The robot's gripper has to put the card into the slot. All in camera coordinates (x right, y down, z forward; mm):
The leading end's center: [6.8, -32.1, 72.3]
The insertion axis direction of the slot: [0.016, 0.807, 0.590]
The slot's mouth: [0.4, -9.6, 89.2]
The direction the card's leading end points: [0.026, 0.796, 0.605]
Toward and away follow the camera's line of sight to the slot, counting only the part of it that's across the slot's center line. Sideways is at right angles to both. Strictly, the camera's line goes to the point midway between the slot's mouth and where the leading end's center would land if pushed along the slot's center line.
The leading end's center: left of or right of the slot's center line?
Right
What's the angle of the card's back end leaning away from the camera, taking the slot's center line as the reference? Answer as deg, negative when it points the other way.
-1
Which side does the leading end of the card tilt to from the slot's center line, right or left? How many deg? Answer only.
1° right
